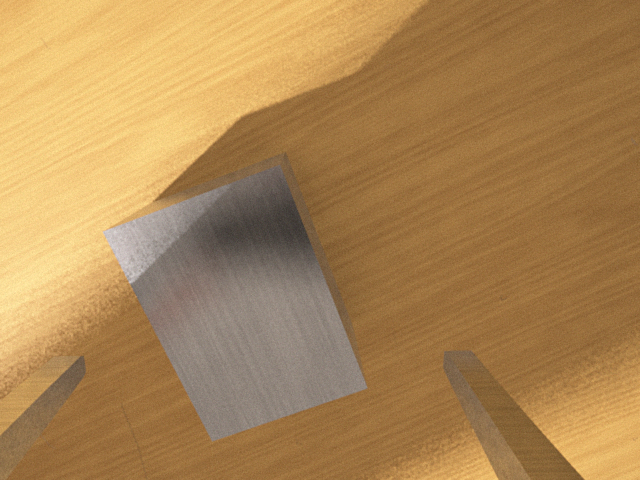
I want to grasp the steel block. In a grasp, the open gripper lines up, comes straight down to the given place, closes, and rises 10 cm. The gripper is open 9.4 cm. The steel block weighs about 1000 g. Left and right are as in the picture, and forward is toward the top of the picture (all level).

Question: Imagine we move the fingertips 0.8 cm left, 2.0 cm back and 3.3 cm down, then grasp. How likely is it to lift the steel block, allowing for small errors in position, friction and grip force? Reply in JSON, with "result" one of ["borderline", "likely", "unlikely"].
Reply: {"result": "borderline"}

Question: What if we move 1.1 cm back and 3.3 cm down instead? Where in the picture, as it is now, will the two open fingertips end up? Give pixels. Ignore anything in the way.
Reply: [135, 340] and [412, 337]

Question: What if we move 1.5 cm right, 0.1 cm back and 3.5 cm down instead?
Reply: [179, 309] and [457, 306]

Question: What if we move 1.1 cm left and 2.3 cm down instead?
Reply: [84, 324] and [388, 320]

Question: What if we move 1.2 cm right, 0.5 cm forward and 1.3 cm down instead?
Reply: [147, 323] and [472, 320]

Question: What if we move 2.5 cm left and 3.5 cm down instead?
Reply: [55, 308] and [338, 305]

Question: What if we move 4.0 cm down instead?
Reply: [138, 301] and [409, 299]
